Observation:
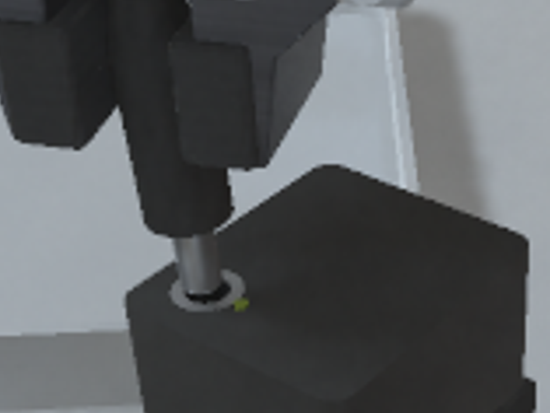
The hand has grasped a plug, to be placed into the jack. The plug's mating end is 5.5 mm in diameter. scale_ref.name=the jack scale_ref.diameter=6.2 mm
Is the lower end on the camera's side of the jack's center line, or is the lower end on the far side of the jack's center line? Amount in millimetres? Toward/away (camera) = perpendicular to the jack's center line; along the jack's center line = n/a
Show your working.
Lower end at (202, 286), jack at (207, 290)
Gap along the axis ≈ 2.1 mm
Pushed straight in, it lands at (204, 299)
Its miss has a component of 9.1 px towards the camera
Scale that way ≈ 4.41 px/mm
Offset = 9.1 / 4.41 = 2.1 mm
=> Camera's side, 2.1 mm
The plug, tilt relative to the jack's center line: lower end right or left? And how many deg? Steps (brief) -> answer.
Lower end at (202, 286)
30 mm back along its center line: (161, 72)
If it were straight, that would be at (173, 72)
The difference has a component of 11.7 px left
At about 8.75 px/mm, that's 11.7 / 8.75 = 1.3 mm
Its rear end leans asin(1.3 / 30) = 2° that way, so its lower end points right
=> Right, 2°
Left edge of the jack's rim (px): (183, 292)
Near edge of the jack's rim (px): (209, 303)
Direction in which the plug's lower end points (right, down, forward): [0.06, 0.75, 0.66]
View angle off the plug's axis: 56°
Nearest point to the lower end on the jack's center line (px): (205, 277)
